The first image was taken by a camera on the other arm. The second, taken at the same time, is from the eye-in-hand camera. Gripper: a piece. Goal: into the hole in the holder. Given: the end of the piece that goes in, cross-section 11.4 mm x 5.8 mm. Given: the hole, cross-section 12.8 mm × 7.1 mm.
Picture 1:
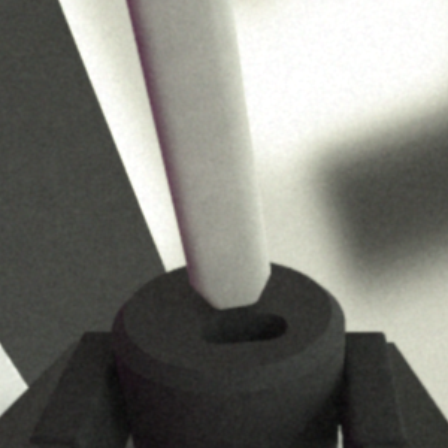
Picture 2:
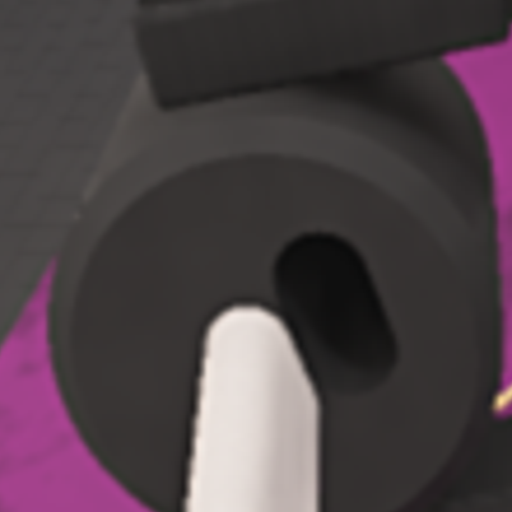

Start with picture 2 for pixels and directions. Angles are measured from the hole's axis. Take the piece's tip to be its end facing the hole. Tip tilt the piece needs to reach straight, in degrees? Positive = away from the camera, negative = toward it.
+5°
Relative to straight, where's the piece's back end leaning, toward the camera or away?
It's leaning away from the camera.
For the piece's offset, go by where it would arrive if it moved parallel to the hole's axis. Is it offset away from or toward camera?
Away
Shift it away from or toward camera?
Toward
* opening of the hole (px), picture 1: [242, 327]
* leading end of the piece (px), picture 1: [234, 300]
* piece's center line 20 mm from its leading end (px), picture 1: [210, 166]
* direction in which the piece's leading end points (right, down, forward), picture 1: [0.10, 0.78, 0.62]
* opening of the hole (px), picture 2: [335, 315]
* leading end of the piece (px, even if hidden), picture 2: [266, 354]
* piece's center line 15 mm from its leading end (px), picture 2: [259, 457]
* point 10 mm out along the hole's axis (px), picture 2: [329, 367]
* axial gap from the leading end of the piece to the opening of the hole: 1.0 mm
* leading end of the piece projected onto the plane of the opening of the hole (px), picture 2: [267, 348]
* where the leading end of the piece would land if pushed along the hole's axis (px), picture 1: [235, 306]
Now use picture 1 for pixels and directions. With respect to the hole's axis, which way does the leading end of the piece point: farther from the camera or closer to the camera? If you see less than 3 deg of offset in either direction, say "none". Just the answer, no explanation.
none
